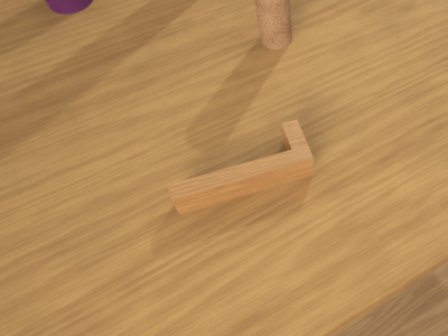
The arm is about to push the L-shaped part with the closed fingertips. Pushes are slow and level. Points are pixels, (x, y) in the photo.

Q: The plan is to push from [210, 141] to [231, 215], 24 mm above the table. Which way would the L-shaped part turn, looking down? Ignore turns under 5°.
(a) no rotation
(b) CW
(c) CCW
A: c
